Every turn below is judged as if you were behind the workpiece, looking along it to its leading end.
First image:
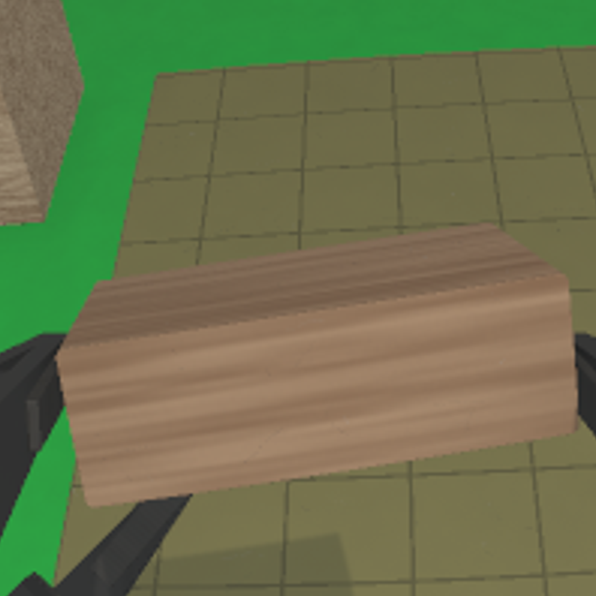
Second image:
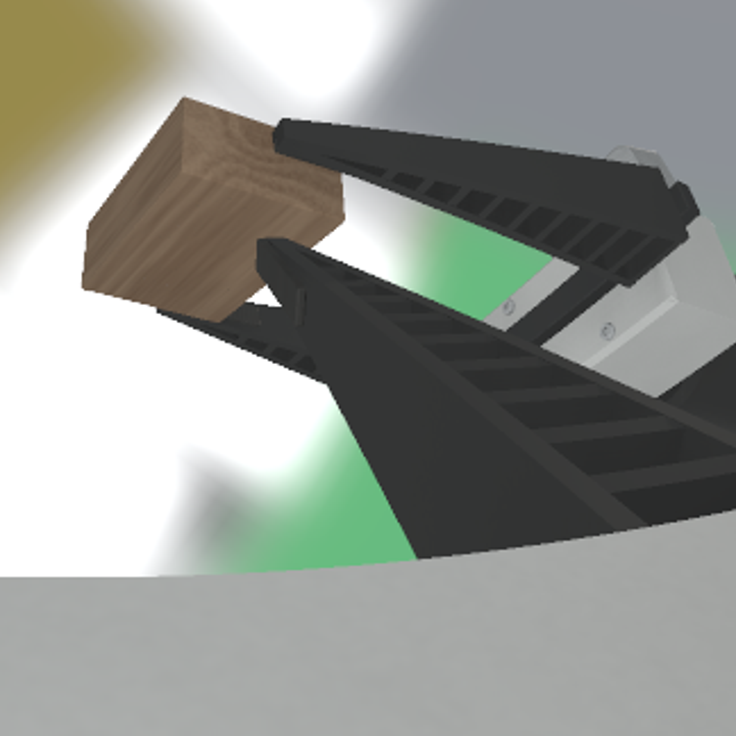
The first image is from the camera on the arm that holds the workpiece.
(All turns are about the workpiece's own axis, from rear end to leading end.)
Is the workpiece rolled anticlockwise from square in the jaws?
Yes
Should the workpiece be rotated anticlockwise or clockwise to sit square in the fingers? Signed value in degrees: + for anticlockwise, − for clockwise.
-8
